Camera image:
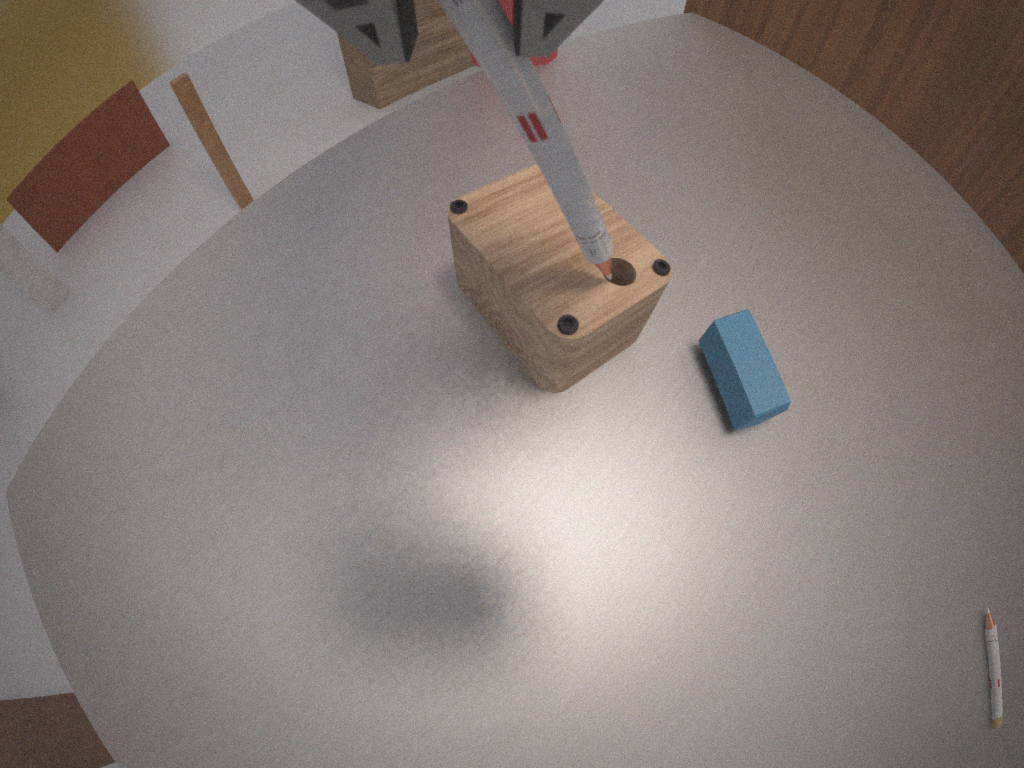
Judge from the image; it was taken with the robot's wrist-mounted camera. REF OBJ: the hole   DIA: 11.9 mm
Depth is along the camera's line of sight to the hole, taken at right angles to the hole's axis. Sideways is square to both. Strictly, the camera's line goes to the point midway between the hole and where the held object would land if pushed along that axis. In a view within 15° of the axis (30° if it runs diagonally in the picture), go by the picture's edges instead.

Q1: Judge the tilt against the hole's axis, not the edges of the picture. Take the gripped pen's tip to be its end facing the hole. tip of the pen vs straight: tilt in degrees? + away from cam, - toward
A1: +12°
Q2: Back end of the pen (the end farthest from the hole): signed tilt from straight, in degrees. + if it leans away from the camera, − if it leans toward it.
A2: -12°
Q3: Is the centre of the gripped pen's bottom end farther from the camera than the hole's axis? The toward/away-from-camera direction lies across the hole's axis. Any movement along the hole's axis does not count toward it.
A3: No
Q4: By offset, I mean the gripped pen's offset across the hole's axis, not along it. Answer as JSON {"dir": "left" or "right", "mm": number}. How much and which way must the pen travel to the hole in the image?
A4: {"dir": "right", "mm": 2.0}
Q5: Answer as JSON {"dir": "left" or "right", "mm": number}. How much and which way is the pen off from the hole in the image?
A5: {"dir": "left", "mm": 2.0}
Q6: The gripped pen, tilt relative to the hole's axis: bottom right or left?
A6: Right
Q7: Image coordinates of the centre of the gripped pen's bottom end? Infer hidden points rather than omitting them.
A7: (610, 278)
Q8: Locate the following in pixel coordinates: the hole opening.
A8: (619, 271)
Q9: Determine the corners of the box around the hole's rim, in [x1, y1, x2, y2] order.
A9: [601, 257, 636, 285]
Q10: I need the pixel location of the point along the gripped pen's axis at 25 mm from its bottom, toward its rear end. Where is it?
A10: (589, 229)
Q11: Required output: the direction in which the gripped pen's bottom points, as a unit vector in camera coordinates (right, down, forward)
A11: [0.42, 0.32, 0.85]
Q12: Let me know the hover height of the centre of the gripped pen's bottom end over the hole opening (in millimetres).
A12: 1.6
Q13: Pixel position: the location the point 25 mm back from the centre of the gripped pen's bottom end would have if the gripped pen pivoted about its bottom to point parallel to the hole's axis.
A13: (629, 223)
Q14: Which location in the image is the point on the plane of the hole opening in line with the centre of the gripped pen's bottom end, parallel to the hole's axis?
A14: (609, 281)
